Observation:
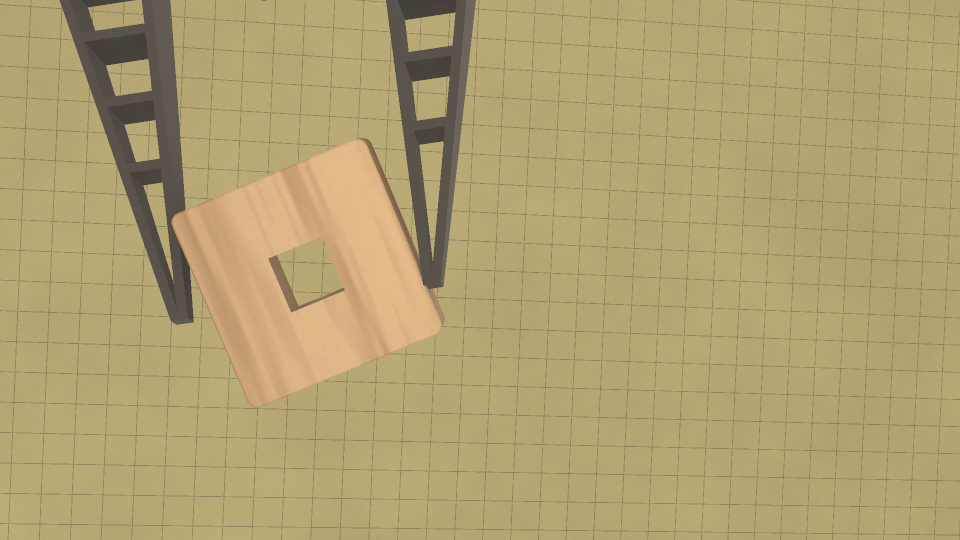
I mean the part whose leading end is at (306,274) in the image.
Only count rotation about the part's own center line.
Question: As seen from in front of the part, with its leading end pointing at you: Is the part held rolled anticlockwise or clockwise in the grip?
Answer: Anticlockwise
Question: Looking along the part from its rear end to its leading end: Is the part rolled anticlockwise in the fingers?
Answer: No
